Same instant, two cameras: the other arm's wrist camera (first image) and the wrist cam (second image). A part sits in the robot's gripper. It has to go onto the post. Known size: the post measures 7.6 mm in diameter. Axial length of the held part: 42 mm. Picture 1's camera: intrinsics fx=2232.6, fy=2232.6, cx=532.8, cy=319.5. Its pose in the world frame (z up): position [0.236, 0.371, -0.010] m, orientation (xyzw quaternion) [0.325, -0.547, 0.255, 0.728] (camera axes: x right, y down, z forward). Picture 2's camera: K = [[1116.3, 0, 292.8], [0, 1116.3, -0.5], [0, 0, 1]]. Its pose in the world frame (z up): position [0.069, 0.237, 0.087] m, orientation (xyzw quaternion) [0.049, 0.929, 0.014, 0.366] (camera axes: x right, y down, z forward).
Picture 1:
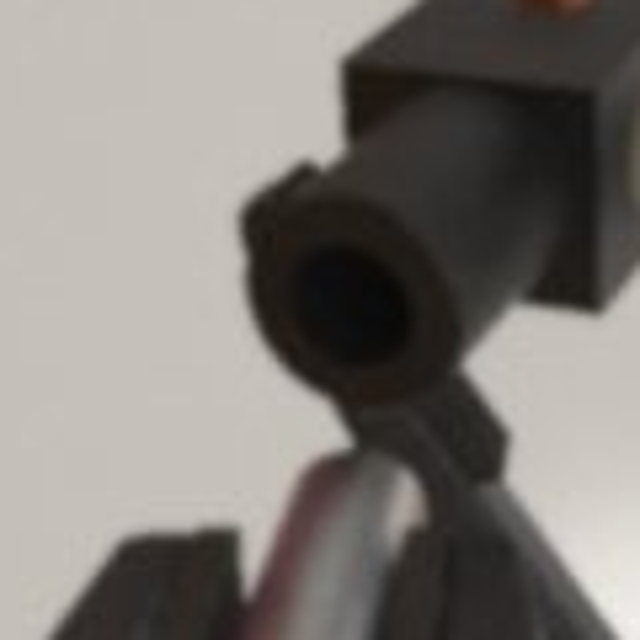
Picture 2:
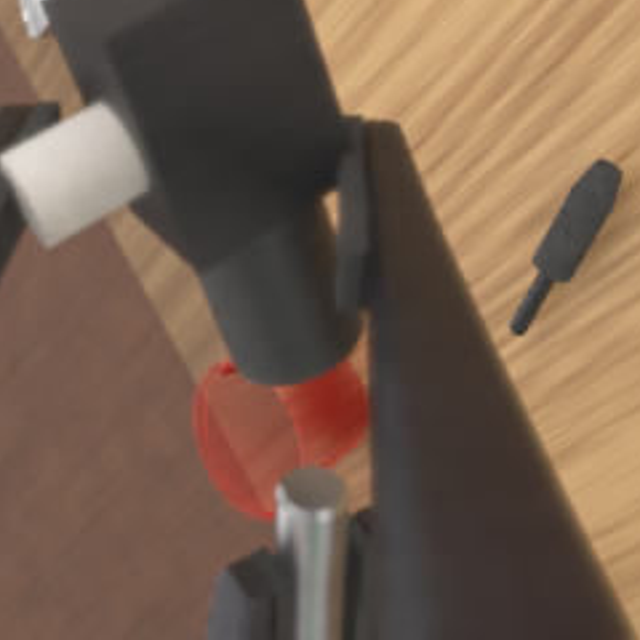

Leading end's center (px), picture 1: (350, 307)
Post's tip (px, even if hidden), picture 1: (358, 507)
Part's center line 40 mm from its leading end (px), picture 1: (583, 78)
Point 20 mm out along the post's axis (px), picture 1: (401, 373)
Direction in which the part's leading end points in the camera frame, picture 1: [-0.36, 0.43, -0.83]
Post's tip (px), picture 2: (313, 487)
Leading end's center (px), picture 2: (298, 336)
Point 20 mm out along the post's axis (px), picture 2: (320, 321)
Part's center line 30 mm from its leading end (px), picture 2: (204, 91)
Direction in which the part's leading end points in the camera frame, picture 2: [0.30, 0.88, 0.38]
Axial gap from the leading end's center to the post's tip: 13.1 mm
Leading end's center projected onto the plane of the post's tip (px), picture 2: (295, 439)
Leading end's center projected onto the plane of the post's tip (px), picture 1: (316, 389)
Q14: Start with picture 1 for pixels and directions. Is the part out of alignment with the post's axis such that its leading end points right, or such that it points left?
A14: Left
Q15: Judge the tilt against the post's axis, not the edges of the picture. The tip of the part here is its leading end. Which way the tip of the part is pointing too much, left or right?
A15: It points too much to the left.
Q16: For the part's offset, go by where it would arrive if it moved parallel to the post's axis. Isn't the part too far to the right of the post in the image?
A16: No
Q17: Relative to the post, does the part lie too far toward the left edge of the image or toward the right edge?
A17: It lies too far toward the left edge.
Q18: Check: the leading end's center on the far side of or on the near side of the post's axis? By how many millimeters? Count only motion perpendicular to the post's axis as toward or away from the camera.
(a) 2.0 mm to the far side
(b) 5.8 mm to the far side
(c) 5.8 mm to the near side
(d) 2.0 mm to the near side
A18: c
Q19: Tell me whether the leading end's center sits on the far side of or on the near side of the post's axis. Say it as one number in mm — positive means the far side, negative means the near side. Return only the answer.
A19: -5.8
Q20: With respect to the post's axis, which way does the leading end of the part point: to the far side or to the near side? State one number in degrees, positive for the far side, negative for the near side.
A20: 12.8
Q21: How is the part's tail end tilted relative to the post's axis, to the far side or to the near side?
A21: Near side
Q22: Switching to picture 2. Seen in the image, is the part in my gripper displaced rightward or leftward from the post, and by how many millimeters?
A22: Leftward, 2.1 mm
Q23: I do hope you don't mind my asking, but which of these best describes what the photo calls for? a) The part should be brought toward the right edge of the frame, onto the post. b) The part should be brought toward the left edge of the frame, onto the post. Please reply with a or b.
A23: a
